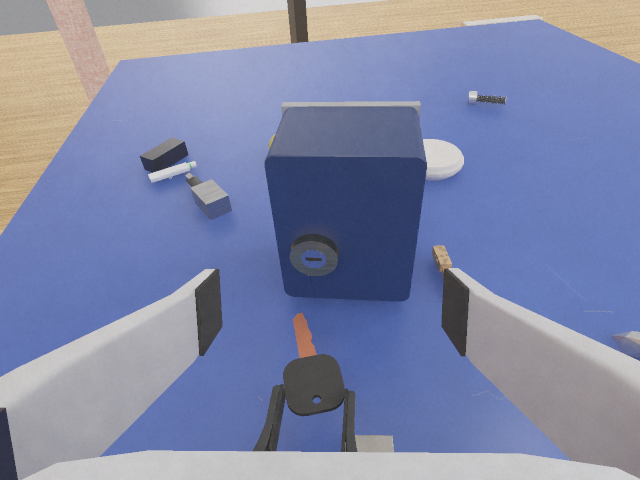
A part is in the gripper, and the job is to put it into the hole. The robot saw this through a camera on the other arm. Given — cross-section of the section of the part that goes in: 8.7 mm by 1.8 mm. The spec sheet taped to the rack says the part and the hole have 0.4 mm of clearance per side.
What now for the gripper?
Tilt the part's back end 17° left, pivoting on its tip. Shift the part 0.0022 m right and 0.0068 m towards the camera. Then guide it straight in.
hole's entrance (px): x=313, y=259
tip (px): x=300, y=314
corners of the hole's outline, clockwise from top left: x=305, y=257, x=321, y=257, x=321, y=261, x=305, y=260
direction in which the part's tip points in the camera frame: [-0.19, -0.68, 0.71]
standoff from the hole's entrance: 0.0354 m
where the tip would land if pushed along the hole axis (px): x=308, y=266
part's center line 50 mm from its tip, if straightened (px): x=284, y=404
